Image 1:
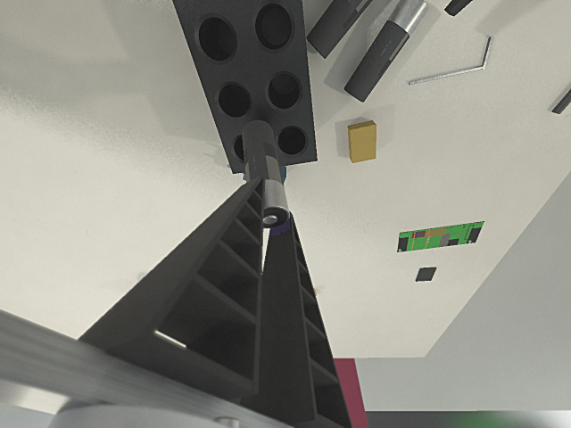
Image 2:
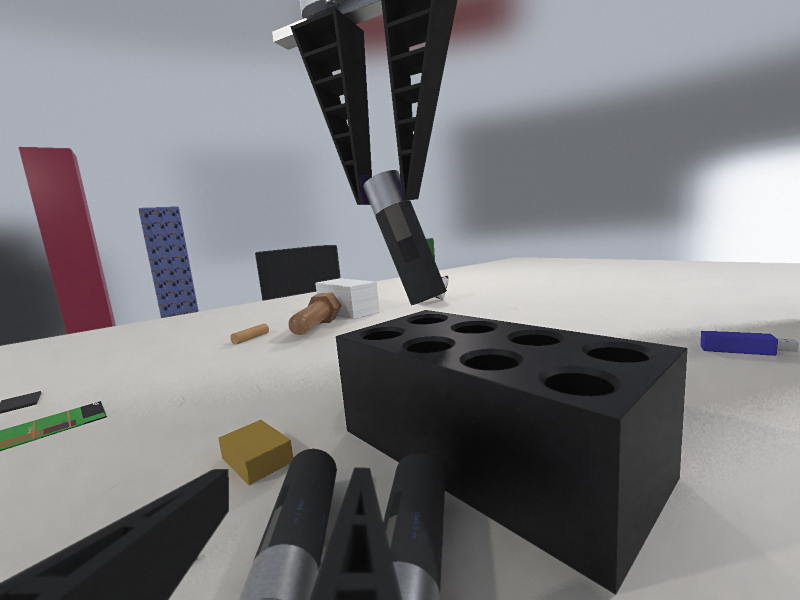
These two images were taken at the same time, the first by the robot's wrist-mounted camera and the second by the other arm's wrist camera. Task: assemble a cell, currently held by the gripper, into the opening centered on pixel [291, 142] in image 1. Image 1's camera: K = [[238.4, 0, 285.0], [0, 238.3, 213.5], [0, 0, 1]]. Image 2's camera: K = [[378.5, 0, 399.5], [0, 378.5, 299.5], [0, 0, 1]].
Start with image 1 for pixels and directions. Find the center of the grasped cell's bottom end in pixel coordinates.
(257, 133)

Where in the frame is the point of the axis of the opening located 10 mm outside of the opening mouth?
(292, 147)

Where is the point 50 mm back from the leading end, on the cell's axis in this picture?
(265, 189)

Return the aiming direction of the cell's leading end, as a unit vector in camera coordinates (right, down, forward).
[-0.16, -0.82, 0.55]

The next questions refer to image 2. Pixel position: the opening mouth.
(382, 333)

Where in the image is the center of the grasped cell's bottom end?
(429, 298)

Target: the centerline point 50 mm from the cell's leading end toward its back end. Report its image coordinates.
(394, 213)

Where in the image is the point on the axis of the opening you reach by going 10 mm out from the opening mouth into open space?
(380, 315)

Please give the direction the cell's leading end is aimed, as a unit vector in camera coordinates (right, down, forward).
[0.38, 0.93, 0.00]

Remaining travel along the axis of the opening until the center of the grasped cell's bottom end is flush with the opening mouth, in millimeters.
16.7 mm

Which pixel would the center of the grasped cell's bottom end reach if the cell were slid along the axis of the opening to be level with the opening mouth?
(431, 328)

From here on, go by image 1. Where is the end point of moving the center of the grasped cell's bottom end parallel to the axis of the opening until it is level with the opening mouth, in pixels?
(259, 125)

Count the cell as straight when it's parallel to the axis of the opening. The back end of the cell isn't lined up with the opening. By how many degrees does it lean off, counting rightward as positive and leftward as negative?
+11°

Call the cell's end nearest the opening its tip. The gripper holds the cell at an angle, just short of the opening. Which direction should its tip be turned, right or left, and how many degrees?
Right, 11 degrees

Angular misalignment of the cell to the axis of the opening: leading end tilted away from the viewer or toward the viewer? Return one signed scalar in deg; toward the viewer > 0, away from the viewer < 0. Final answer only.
17

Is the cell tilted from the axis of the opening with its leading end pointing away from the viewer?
No

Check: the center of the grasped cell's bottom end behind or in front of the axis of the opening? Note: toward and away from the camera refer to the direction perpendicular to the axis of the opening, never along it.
In front

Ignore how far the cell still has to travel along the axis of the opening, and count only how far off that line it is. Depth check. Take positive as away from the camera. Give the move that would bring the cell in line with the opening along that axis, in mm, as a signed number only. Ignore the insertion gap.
+10.0

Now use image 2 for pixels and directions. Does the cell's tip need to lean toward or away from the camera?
It needs to lean away from the camera.

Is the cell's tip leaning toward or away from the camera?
It's leaning toward the camera.

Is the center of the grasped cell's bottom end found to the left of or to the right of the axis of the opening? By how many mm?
Right, 27.1 mm
